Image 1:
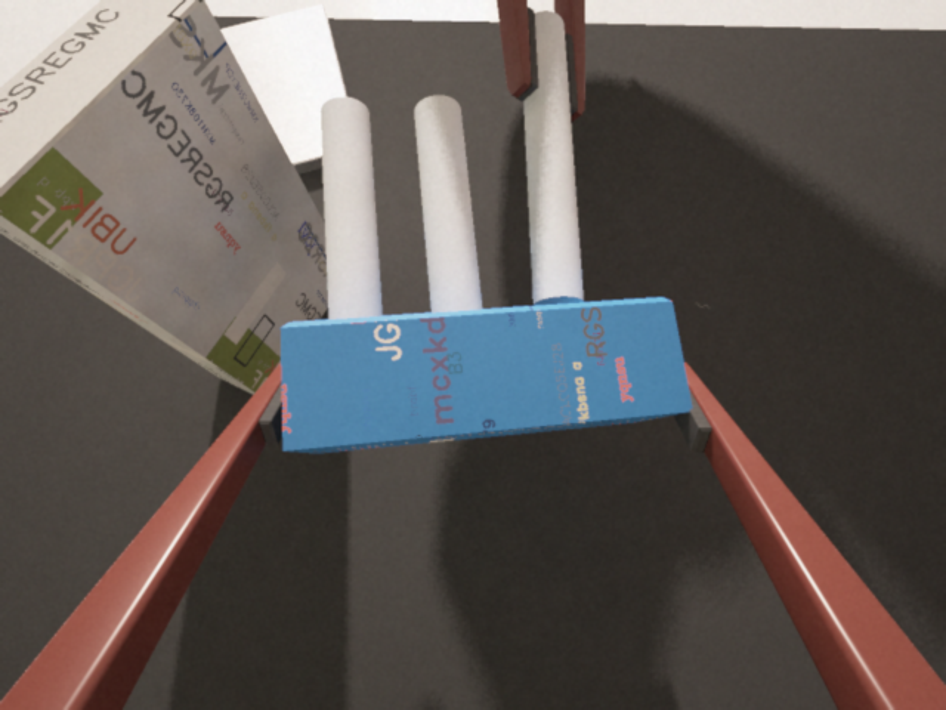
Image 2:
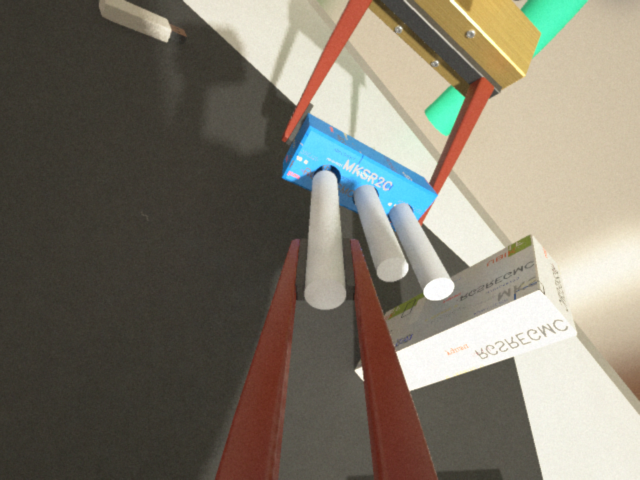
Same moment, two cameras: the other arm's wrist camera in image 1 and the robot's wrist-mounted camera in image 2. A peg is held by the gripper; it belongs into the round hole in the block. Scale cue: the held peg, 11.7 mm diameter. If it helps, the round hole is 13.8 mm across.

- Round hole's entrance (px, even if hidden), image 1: (556, 325)
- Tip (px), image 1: (558, 304)
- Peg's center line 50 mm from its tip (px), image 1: (547, 120)
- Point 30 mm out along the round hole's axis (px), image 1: (539, 207)
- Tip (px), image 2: (324, 182)
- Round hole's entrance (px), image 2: (327, 177)
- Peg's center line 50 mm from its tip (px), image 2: (325, 239)
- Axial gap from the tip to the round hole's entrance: 0.0052 m
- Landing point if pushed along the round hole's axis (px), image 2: (323, 177)
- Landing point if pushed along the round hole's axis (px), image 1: (561, 325)

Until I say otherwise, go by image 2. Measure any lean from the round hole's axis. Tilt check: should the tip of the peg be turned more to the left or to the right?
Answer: left

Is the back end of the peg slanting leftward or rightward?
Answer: It slants leftward.

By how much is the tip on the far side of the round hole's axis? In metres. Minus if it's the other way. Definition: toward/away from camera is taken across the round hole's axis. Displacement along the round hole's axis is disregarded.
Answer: -0.0004

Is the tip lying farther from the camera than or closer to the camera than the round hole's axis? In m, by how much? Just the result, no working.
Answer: Closer, 0.0004 m

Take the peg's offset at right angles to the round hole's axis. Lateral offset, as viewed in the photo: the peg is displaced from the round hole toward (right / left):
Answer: Left

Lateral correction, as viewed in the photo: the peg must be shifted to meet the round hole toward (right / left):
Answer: Right

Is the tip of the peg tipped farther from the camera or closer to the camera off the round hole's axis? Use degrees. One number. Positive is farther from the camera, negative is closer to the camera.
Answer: 2.8

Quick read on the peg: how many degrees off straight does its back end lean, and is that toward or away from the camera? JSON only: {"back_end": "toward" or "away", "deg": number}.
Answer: {"back_end": "toward", "deg": 2.8}
